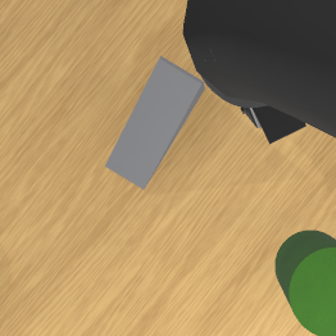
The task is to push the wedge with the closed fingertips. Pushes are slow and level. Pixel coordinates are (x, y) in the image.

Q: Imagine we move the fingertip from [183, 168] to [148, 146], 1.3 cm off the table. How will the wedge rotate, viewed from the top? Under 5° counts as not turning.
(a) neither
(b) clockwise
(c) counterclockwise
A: b

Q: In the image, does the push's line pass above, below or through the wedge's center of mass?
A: Below it

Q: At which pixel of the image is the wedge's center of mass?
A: [162, 110]
